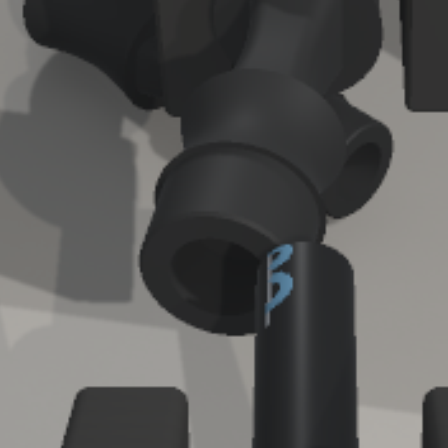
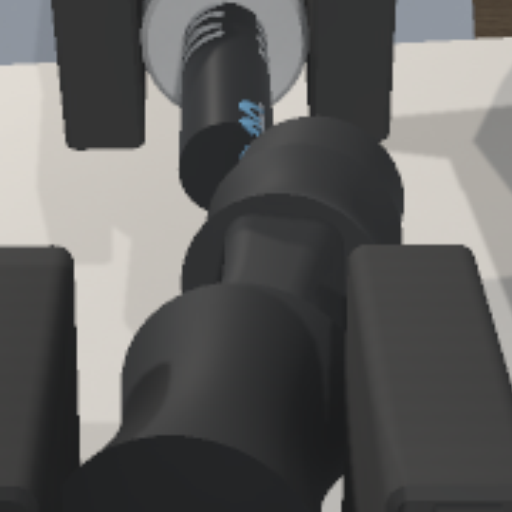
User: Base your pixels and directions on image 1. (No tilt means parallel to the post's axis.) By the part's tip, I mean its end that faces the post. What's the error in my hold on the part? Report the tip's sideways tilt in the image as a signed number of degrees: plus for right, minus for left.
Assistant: -10°
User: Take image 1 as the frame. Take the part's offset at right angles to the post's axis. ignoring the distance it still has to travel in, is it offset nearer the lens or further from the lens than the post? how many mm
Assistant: further from the lens, 2 mm
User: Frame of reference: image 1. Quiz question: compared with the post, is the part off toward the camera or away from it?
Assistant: Away from it
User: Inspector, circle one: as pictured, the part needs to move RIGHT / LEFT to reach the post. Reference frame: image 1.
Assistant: Right
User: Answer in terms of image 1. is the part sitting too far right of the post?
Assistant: no
